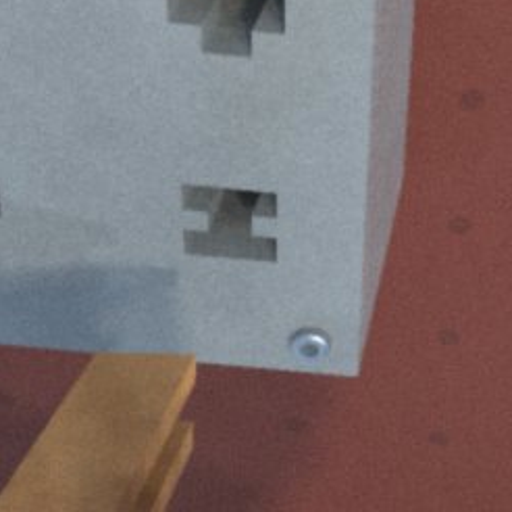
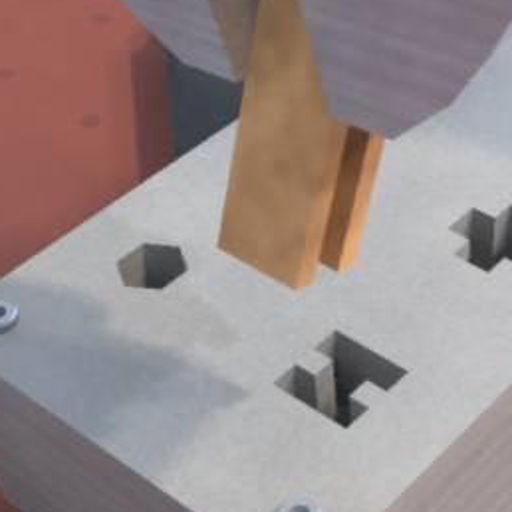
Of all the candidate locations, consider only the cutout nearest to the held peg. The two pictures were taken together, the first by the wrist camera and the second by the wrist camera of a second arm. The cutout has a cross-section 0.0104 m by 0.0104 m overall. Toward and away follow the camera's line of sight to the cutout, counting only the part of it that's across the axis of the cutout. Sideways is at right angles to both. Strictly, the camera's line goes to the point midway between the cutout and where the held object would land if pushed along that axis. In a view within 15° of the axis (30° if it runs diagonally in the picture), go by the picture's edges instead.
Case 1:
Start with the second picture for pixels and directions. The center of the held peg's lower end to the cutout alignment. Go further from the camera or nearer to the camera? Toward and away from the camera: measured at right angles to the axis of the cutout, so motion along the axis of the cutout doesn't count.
further
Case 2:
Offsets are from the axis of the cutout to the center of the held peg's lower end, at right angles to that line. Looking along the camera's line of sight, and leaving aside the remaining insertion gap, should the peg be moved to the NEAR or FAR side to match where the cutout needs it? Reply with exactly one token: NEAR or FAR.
FAR
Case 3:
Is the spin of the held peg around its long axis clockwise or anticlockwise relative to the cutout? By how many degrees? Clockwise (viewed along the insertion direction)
anticlockwise, 3°
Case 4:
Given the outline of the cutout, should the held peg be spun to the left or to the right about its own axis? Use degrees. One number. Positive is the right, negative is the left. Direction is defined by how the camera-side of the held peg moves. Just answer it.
-3
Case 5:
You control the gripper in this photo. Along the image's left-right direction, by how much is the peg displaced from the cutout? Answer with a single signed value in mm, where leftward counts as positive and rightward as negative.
+4.3 mm
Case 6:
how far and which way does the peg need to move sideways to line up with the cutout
4.3 mm right
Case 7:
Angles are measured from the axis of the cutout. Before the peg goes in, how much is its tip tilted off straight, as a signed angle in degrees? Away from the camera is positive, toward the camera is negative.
-14°
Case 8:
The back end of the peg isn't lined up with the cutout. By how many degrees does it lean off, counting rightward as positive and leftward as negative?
+16°
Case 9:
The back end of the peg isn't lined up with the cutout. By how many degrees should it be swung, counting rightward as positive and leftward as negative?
-16°
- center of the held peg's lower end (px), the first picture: x=144, y=400
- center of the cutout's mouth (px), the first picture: x=229, y=223
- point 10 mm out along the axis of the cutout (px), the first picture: x=198, y=300
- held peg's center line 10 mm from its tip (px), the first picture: x=104, y=473
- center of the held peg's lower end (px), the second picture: x=286, y=256
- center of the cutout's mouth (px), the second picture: x=340, y=377
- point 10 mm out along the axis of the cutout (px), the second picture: x=335, y=310
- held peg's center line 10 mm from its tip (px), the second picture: x=306, y=159
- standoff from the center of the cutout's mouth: 18.5 mm
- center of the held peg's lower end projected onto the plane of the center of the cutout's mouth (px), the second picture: x=301, y=387
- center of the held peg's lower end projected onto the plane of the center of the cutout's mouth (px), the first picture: x=209, y=246
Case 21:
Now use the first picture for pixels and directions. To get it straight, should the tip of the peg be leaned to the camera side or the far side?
Lean it 21° to the camera side.
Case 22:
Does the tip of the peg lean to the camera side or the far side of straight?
It leans to the far side, by 21°.
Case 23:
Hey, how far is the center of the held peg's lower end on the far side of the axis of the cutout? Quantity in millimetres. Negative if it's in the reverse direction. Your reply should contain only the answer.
+4.2
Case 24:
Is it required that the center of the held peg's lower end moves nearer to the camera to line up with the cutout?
yes
